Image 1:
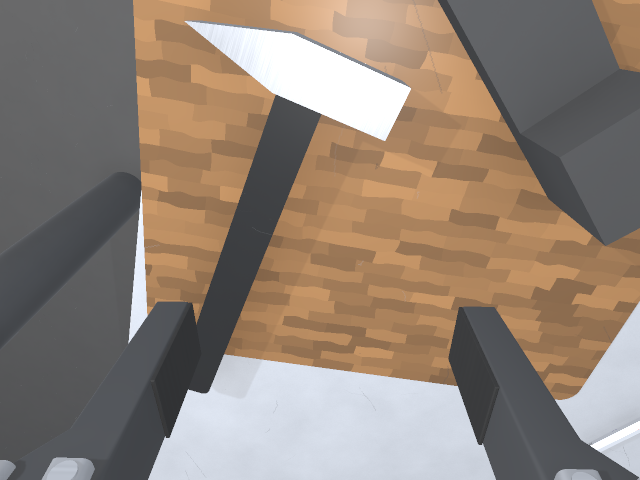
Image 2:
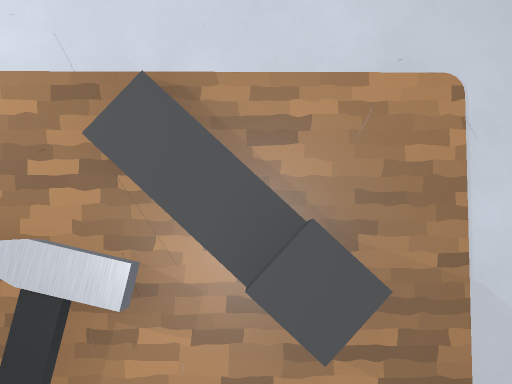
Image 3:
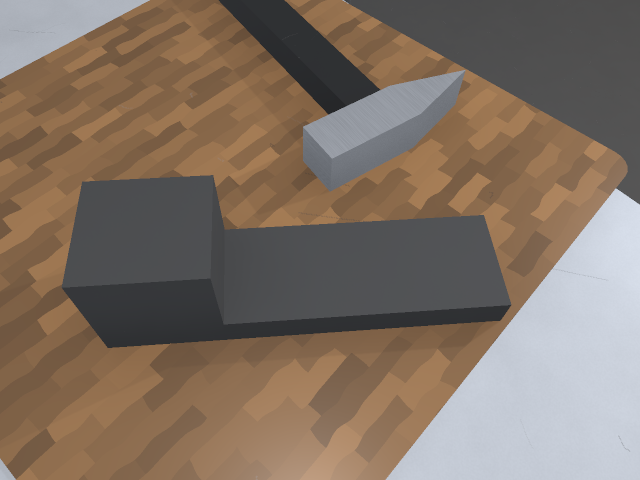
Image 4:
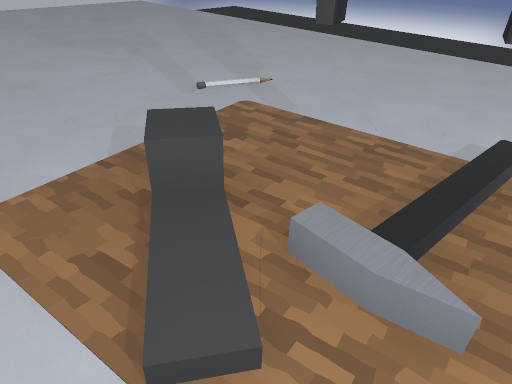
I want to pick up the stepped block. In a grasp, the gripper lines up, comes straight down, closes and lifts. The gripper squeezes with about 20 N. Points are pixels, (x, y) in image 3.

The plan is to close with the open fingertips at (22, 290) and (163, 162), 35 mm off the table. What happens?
It slips out as the fingers close.
